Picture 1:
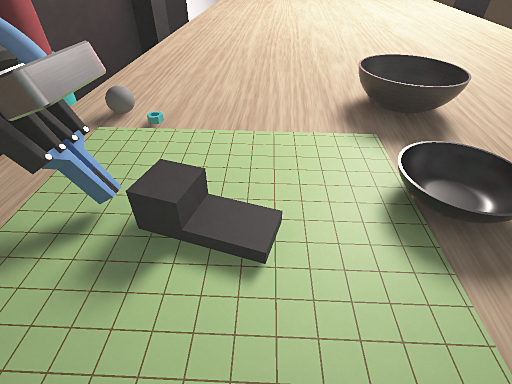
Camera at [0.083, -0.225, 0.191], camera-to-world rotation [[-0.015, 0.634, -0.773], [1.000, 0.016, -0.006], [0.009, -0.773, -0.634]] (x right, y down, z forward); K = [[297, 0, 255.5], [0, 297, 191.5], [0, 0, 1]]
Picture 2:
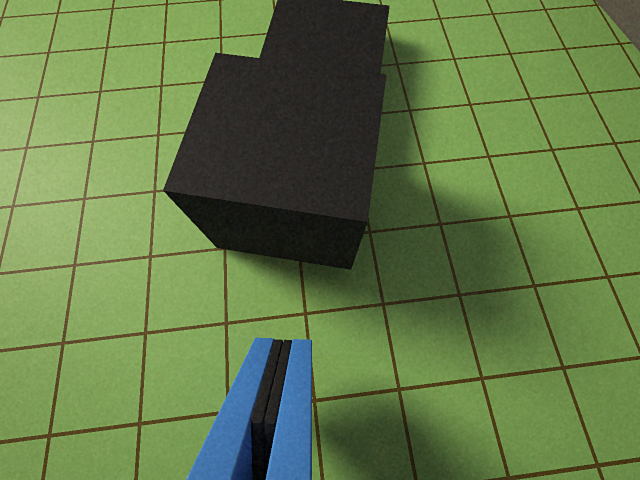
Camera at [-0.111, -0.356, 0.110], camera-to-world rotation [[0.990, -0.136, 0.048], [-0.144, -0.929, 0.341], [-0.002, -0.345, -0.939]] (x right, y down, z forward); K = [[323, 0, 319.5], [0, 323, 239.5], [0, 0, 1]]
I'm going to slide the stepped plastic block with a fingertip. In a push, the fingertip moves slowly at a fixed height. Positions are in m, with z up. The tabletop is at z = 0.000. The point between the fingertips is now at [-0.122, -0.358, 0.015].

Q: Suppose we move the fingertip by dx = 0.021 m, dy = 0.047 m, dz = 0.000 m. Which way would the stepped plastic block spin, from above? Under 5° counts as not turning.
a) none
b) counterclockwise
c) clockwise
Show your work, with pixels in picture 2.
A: The push goes from [283, 372] to [332, 209].
In picture 2, it goes mostly up.
The center of mass is at [302, 132].
The push's line passes right of the center of mass.
Pushing up, right of the center of mass, turns it counterclockwise.
Answer: b

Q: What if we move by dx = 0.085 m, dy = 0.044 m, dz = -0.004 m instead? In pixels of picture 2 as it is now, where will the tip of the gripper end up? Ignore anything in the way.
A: [517, 196]

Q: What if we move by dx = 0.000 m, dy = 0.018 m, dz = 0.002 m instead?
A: [276, 306]
